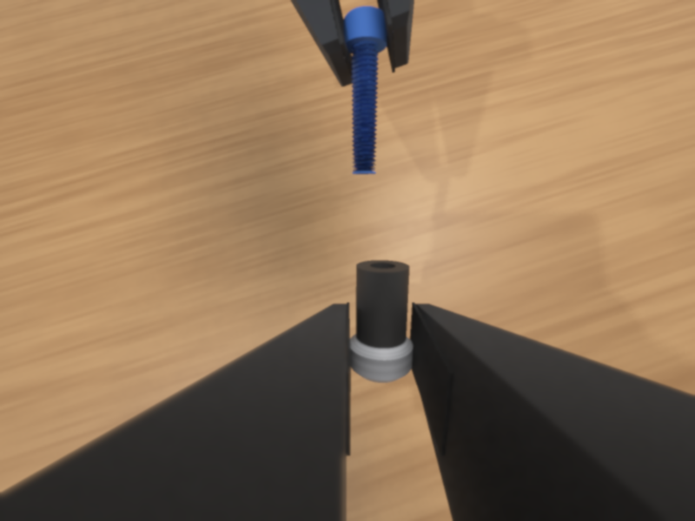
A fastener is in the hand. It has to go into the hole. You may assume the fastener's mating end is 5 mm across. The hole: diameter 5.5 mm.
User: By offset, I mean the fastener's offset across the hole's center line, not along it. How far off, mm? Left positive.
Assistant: 4 mm
